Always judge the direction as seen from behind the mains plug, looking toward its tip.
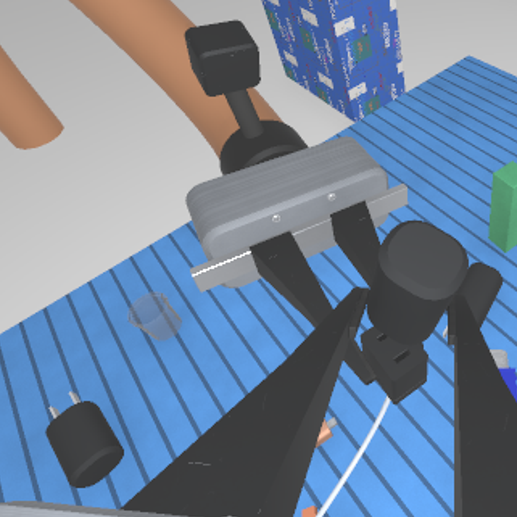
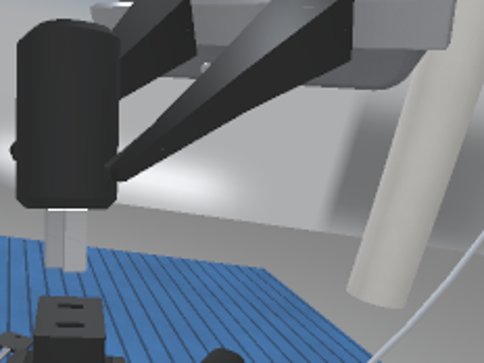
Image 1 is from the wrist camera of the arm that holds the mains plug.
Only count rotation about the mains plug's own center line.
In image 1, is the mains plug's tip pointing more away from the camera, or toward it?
away
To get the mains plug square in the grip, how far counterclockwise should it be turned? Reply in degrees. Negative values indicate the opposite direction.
24.4
